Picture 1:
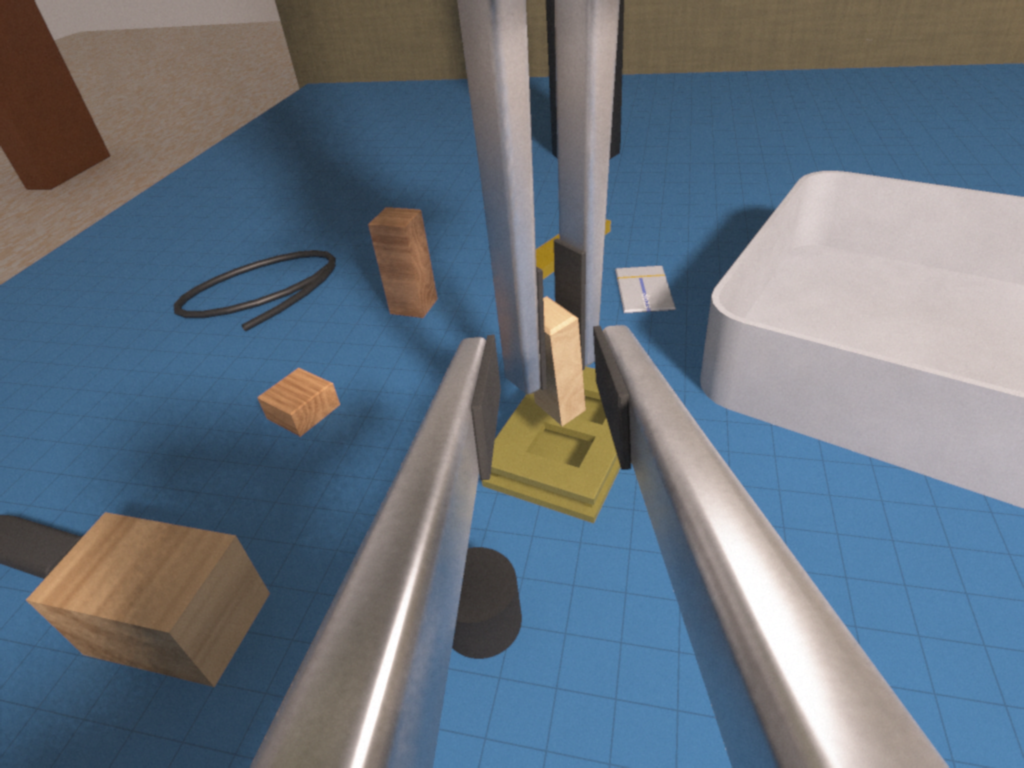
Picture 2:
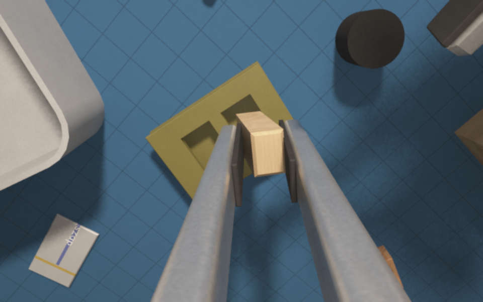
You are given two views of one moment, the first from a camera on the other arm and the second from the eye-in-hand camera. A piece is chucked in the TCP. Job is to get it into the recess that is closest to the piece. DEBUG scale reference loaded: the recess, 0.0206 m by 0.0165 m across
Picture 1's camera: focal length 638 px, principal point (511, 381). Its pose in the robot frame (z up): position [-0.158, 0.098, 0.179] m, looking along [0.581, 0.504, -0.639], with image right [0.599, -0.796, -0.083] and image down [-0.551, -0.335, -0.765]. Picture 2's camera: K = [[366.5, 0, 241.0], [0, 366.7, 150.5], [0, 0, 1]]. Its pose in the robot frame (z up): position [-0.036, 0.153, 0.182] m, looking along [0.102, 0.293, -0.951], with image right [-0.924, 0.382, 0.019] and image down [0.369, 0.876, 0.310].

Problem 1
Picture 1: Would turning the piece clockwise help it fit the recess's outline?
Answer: No.
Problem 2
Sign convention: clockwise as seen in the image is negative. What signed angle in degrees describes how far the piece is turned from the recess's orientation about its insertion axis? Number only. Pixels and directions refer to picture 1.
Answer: -27.5
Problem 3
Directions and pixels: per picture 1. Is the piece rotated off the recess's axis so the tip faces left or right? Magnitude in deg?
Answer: right, 3.0°
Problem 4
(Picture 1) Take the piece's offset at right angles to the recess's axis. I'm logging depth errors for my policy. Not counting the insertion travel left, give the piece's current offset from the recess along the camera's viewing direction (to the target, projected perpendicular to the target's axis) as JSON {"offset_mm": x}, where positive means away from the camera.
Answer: {"offset_mm": -1}
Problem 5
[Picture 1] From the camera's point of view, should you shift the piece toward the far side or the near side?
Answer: The far side
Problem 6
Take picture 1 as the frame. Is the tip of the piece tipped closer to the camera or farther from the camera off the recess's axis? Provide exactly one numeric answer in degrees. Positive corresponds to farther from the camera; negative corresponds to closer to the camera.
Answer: 6.7
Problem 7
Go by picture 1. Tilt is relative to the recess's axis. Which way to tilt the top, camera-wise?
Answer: Away from the camera.
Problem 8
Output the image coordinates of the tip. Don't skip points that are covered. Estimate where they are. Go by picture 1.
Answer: (560, 408)
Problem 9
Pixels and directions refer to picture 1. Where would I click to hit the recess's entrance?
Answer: (561, 444)
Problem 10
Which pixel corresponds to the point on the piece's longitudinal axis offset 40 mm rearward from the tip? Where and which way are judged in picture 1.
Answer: (549, 320)
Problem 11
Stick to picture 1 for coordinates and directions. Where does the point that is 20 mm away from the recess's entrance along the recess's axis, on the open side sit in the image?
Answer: (559, 402)
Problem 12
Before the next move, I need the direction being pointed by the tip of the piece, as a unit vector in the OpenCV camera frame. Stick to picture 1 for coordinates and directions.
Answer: [0.14, 0.68, 0.72]
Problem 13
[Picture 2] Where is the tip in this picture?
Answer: (249, 129)
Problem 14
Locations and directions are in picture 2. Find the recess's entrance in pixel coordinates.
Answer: (247, 121)
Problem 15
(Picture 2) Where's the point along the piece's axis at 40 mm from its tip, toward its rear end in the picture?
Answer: (267, 151)
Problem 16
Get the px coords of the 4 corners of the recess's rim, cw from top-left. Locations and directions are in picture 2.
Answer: (220, 112), (250, 93), (273, 129), (244, 147)
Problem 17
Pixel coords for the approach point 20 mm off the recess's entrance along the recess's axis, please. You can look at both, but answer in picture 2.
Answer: (248, 132)
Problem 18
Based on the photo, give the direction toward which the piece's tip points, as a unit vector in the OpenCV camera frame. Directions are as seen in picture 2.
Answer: [-0.12, -0.24, 0.96]
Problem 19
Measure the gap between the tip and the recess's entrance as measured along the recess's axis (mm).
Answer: 19 mm
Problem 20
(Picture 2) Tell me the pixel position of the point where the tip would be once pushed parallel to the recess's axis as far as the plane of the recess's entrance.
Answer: (247, 119)
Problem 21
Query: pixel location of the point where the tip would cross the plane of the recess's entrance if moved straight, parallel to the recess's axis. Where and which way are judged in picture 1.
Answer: (562, 446)
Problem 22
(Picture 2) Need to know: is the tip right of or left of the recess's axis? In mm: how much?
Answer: 0 mm
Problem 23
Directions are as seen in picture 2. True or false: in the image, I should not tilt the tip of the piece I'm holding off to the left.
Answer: True
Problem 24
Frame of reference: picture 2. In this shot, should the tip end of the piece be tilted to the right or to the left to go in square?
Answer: It should be tilted to the right.
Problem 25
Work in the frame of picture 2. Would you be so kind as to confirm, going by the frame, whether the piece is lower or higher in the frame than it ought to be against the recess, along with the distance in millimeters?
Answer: Higher, 1 mm
